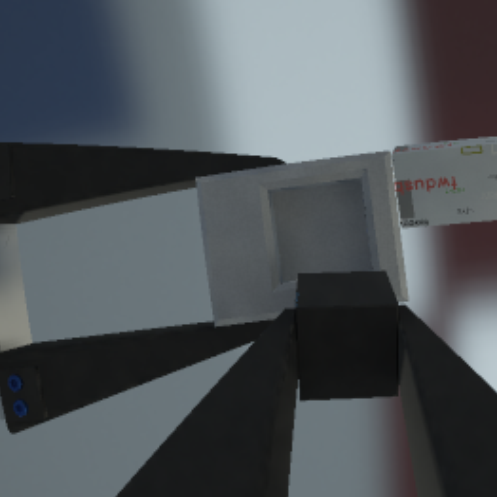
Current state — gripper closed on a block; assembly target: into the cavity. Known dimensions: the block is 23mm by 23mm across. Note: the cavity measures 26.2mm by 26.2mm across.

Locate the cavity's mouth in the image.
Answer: [319, 230]
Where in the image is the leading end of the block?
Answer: [342, 313]
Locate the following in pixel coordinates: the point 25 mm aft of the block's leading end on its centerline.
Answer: [347, 348]
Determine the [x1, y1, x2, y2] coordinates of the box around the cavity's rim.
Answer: [266, 176, 373, 283]
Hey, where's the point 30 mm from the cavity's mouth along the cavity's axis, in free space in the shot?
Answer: [311, 226]
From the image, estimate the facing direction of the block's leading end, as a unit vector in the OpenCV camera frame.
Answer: [-0.12, -0.31, 0.94]
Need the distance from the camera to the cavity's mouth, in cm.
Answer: 17.6 cm
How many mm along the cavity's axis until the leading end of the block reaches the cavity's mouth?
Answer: Unclear from nearly end-on: about 0 to 13 mm. A side view would settle it.
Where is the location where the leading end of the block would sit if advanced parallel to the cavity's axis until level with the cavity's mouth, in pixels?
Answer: [343, 311]
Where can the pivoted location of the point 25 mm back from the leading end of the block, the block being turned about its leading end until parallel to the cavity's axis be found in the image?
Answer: [340, 323]
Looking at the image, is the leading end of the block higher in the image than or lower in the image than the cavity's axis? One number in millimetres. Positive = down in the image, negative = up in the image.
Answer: +22.3
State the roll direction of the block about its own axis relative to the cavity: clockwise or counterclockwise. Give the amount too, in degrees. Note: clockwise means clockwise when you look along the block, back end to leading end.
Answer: clockwise, 6°
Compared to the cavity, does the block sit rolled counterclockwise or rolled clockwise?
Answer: clockwise
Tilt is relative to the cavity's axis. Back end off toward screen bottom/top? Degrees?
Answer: Toward screen bottom, 13°
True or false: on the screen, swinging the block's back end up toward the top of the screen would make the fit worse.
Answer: False
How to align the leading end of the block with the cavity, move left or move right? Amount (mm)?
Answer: left, 6.4 mm
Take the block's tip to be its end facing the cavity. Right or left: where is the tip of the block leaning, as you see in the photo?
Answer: left
